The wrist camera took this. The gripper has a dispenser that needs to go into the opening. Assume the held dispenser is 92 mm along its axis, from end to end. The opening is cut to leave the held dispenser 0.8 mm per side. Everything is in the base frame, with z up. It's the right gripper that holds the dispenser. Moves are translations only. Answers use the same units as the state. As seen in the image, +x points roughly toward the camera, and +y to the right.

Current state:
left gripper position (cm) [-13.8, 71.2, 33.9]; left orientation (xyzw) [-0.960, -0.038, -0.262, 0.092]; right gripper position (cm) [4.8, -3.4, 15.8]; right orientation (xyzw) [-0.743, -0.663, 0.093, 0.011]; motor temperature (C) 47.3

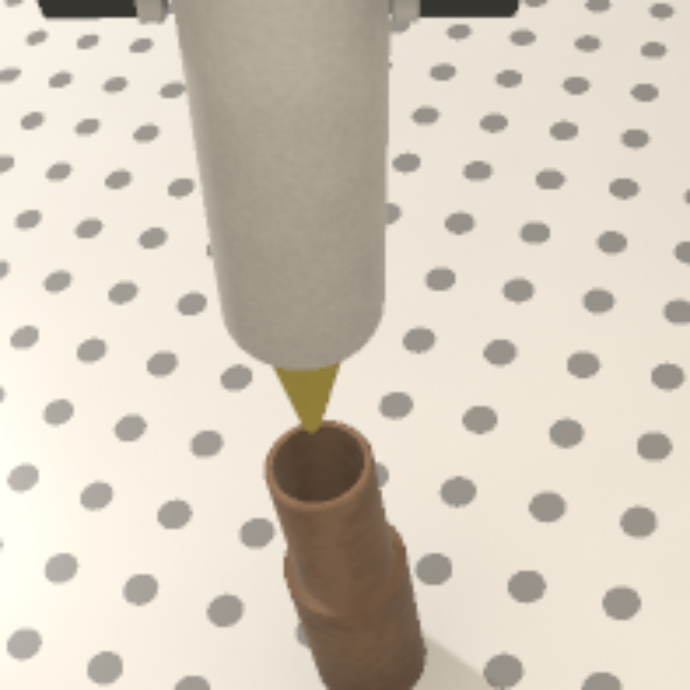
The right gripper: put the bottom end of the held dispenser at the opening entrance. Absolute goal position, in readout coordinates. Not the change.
[3.9, -3.6, 13.7]
